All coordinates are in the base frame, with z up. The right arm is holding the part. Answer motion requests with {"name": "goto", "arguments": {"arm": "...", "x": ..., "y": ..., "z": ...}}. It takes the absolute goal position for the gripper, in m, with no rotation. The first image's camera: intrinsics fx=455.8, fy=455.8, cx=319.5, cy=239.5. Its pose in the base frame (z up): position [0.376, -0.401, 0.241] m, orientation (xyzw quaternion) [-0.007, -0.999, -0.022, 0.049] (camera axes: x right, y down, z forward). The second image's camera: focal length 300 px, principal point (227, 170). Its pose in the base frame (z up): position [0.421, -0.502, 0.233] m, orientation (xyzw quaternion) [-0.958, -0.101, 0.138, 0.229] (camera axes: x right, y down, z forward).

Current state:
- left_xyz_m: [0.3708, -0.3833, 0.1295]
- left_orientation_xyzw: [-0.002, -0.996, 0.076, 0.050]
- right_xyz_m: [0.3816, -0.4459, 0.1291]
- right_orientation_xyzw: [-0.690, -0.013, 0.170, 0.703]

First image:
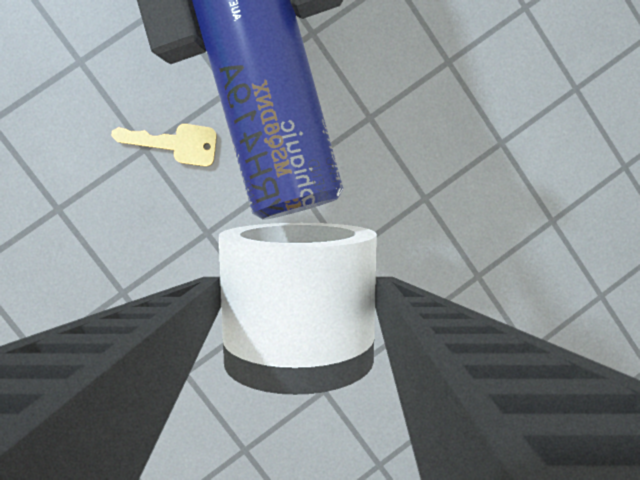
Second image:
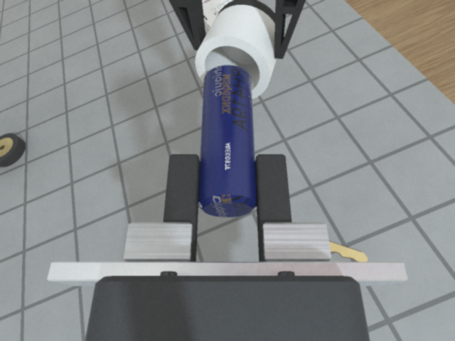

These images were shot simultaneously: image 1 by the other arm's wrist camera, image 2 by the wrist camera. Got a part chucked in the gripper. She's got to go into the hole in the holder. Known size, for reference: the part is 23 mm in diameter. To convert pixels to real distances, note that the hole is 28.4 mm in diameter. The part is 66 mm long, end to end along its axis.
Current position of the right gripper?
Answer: [0.3816, -0.4459, 0.1291]
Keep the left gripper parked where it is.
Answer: {"name": "goto", "arguments": {"arm": "left", "x": 0.3708, "y": -0.3833, "z": 0.1295}}
